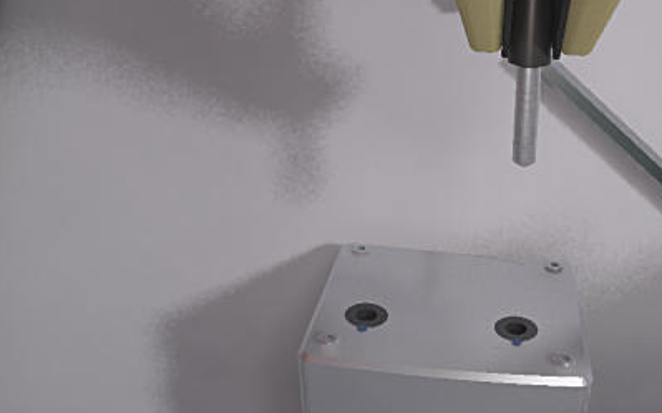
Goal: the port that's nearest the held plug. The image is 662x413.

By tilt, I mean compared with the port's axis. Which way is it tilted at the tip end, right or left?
right

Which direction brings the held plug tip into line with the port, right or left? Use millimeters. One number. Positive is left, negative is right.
-1.9

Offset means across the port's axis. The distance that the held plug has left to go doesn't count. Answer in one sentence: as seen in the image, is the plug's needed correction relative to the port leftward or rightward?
Its needed correction is rightward.

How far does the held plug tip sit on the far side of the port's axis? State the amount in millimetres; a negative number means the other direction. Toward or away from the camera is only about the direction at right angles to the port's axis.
-9.4

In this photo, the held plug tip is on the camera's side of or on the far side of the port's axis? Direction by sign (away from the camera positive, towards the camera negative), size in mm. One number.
-9.4
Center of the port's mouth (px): x=516, y=328
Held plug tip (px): x=523, y=163
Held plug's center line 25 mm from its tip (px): x=531, y=18
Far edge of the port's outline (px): x=516, y=322
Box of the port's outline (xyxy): [505, 322, 527, 335]
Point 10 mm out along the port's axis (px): x=520, y=288
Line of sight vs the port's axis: 54°
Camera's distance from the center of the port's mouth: 15.2 cm

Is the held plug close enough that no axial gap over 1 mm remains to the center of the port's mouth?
No
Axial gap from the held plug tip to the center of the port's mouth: 41.1 mm
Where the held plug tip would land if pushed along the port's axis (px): x=503, y=355
